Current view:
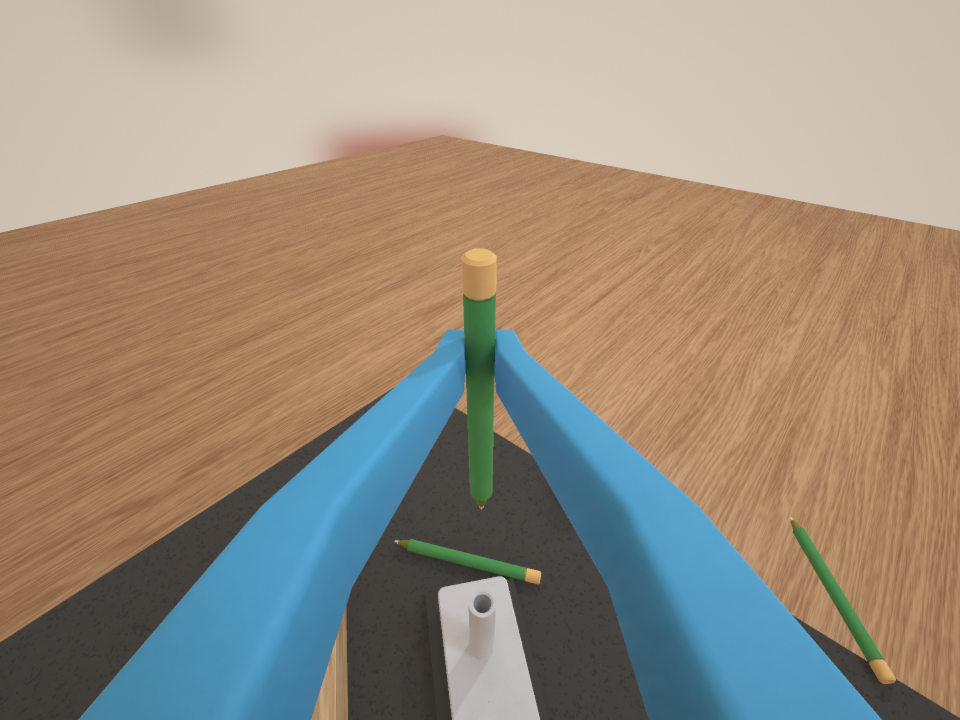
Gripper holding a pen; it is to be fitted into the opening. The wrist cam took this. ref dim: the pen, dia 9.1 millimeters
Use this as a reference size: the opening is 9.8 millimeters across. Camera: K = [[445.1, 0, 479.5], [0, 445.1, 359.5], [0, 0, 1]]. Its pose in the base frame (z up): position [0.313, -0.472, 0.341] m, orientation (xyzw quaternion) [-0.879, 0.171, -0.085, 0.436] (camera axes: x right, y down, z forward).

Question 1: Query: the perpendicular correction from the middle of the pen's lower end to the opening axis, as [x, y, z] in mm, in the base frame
[0.2, -1.1, 0.0]
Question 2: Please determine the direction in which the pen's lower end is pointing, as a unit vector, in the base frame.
[0.02, 0.04, -1.00]
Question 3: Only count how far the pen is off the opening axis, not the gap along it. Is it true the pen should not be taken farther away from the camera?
Yes
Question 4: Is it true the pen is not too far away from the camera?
No
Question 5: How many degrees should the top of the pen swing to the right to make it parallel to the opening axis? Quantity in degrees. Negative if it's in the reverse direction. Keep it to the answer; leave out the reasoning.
0
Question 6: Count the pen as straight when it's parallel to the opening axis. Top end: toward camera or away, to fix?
away
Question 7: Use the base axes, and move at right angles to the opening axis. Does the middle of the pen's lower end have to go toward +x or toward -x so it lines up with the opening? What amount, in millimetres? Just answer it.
0.2 mm +x
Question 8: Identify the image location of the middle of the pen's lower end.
x=481, y=508
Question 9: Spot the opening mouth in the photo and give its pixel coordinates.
x=482, y=602
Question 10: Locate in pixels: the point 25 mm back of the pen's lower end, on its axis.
x=481, y=472
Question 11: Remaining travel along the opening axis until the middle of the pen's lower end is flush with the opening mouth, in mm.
83.7 mm
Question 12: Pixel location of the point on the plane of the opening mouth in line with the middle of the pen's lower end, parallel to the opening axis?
x=481, y=600
